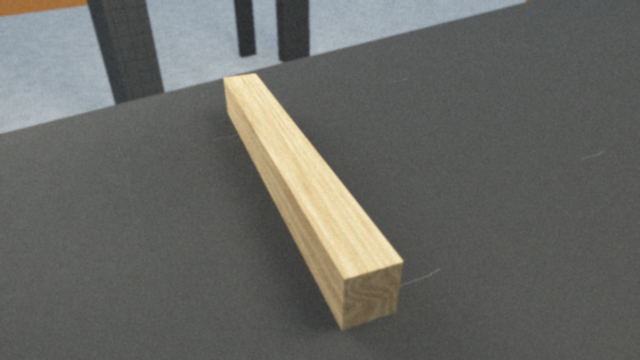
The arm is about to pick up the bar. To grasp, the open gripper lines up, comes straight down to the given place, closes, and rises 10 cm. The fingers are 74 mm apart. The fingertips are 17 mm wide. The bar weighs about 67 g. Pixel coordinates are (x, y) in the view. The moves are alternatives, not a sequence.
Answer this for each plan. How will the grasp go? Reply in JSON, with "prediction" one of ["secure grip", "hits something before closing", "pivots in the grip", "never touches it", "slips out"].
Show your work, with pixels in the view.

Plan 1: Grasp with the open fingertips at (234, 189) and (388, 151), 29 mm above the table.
Way in: clear.
Between the pads: nothing. They close 3 mm short of it.
Answer: {"prediction": "never touches it"}

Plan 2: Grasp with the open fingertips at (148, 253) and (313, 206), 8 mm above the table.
Way in: a finger hits the bar at (307, 166).
Answer: {"prediction": "hits something before closing"}

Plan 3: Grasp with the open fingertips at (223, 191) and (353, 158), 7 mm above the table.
Way in: clear.
The fingers overlap it by 19 mm from their tips.
Width at the pads: 22 mm
Once gripped, the pads press on it head-on.
Weight: about 67 g
Center of mass: (284, 161), 4 mm horizontally from the middle of where it's gripped
The pads can hold that.
Answer: {"prediction": "secure grip"}
